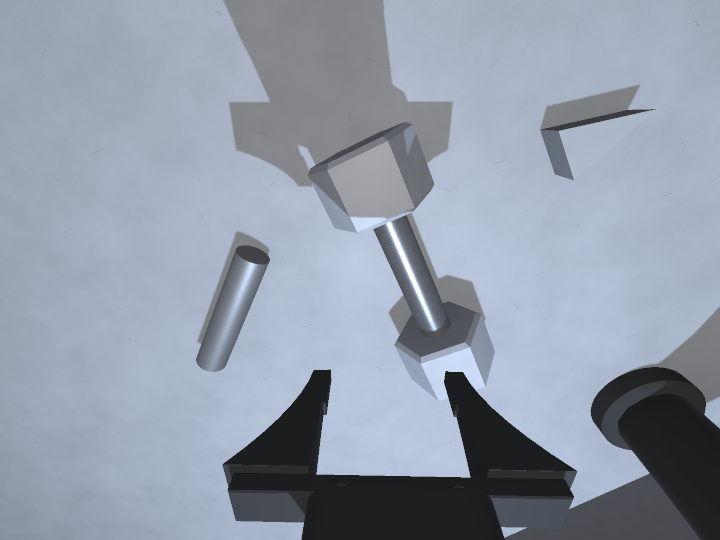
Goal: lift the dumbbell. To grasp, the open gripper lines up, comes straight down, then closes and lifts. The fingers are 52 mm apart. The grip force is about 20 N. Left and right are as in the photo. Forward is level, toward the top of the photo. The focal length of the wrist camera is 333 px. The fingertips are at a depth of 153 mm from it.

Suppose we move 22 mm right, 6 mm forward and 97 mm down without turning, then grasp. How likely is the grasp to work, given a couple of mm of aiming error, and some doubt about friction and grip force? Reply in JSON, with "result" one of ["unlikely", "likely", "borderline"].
{"result": "borderline"}

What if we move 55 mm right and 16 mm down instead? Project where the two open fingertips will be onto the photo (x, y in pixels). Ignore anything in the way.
(444, 354) and (549, 355)
